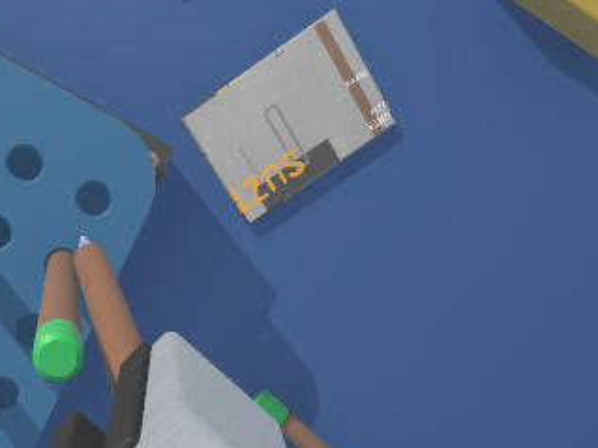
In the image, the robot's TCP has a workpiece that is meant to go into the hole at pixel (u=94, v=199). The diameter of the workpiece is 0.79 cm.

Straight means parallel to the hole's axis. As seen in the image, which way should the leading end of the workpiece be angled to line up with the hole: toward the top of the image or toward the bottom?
bottom
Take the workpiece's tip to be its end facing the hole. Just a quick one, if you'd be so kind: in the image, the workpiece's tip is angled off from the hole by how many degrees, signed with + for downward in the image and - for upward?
-11°
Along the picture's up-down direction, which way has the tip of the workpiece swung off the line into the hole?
Upward
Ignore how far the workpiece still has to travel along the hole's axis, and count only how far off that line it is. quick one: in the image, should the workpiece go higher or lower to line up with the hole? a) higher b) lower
a
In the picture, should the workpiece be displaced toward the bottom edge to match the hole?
No
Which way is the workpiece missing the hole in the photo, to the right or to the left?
It's missing it to the left.
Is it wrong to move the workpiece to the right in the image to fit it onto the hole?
No
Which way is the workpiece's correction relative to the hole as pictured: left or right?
Right
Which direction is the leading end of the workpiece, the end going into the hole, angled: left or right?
left
